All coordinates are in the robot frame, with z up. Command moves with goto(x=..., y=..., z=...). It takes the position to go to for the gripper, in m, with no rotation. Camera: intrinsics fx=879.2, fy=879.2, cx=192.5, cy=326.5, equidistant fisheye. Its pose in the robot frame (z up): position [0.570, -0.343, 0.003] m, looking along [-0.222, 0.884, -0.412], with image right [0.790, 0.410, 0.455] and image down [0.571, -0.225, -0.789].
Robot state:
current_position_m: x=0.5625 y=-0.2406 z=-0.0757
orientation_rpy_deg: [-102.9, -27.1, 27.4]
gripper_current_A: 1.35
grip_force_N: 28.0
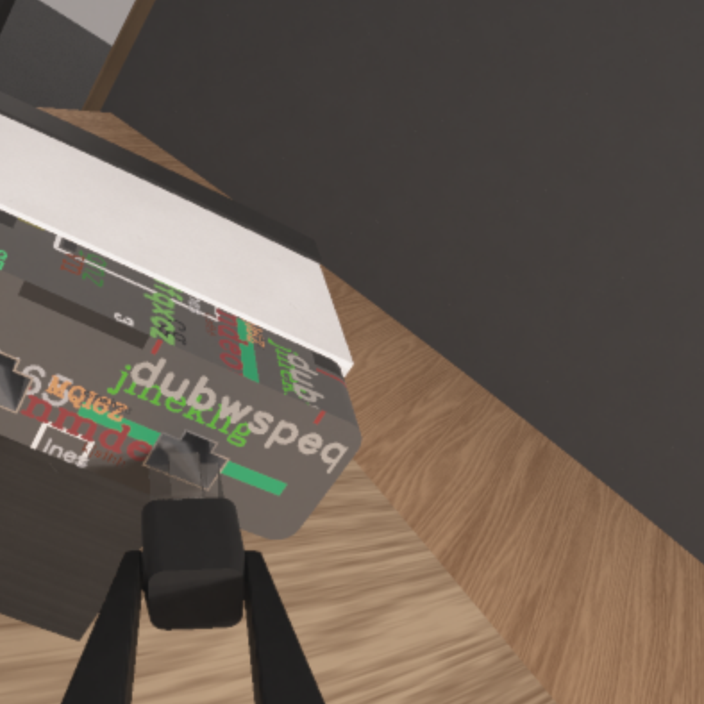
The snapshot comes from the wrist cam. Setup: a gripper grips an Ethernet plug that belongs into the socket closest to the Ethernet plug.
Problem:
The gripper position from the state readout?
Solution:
x=0.5625 y=-0.2406 z=-0.0757
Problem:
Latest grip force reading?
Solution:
28.0 N
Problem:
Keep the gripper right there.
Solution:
goto(x=0.5625, y=-0.2406, z=-0.0757)
